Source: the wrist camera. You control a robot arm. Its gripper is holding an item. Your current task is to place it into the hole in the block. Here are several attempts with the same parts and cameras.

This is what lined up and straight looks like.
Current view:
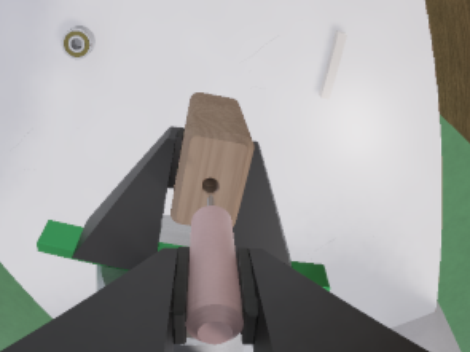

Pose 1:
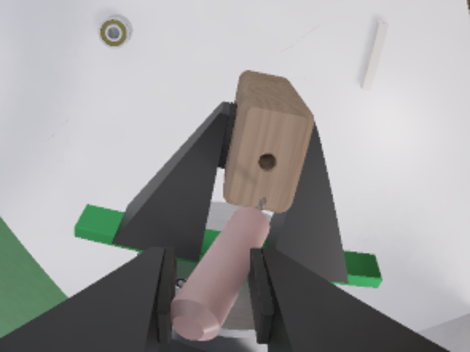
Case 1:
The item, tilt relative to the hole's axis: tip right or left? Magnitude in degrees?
right, 17°

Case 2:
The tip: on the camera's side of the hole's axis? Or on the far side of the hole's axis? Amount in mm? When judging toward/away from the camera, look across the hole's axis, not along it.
far side, 9 mm

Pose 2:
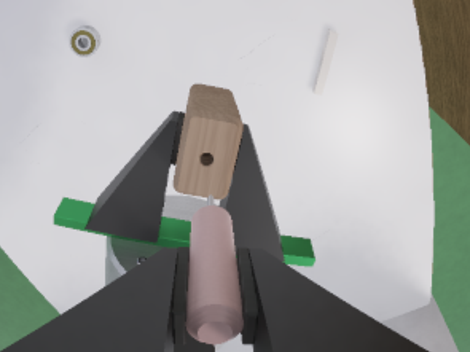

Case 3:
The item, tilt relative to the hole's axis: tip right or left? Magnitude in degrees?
0°

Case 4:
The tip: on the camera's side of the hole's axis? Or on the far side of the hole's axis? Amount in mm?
camera's side, 1 mm

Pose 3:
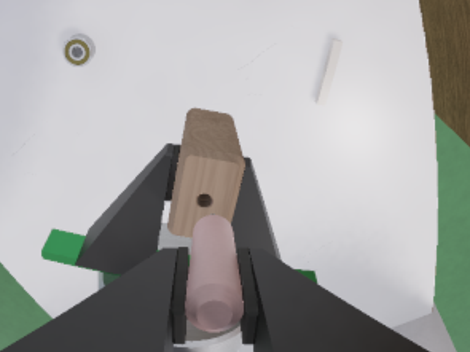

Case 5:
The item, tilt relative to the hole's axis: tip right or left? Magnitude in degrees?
right, 1°

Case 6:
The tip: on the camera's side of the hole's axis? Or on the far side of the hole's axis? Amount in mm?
camera's side, 2 mm

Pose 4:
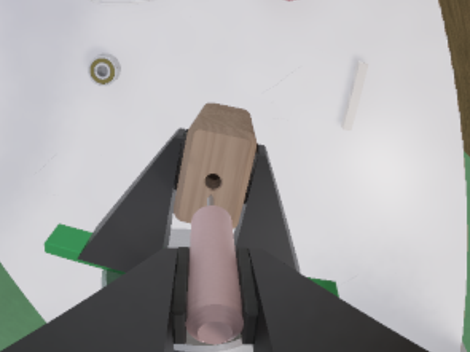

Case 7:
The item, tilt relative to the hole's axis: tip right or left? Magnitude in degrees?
left, 6°

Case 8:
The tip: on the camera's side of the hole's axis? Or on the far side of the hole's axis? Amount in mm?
far side, 2 mm

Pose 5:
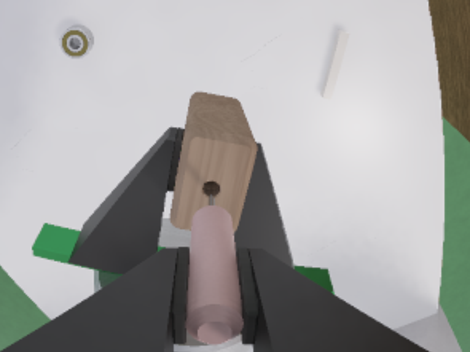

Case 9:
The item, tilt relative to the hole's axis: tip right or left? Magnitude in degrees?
0°

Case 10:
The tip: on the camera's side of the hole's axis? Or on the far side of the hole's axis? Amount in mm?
far side, 1 mm

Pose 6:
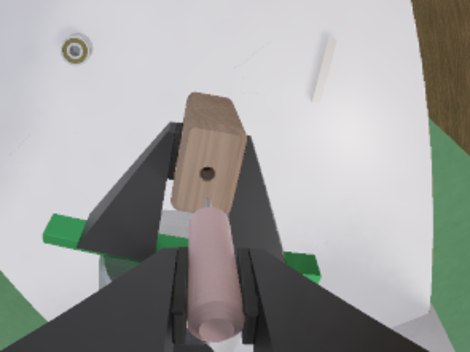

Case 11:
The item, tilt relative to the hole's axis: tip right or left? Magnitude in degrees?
0°

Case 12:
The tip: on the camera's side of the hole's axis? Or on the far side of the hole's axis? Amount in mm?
0 mm

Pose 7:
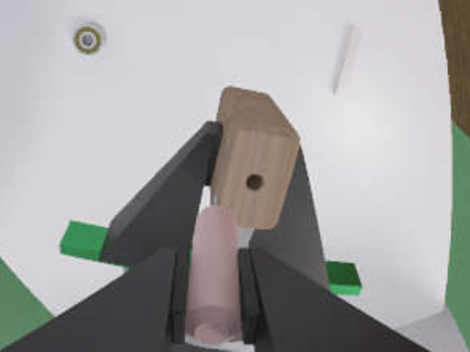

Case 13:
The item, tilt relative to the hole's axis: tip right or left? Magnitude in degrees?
right, 3°

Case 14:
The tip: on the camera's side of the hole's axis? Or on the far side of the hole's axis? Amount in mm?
far side, 1 mm
